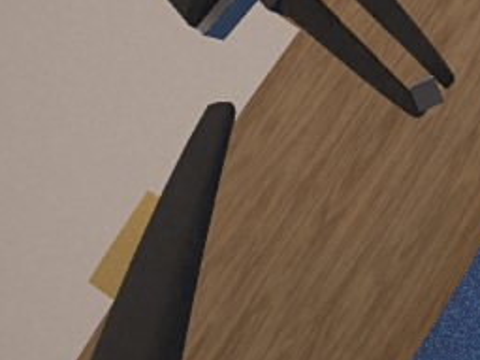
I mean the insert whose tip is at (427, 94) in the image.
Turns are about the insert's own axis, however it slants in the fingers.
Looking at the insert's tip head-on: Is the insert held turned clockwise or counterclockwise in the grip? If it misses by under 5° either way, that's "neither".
clockwise
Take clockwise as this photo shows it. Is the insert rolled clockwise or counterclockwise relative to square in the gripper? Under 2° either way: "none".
clockwise
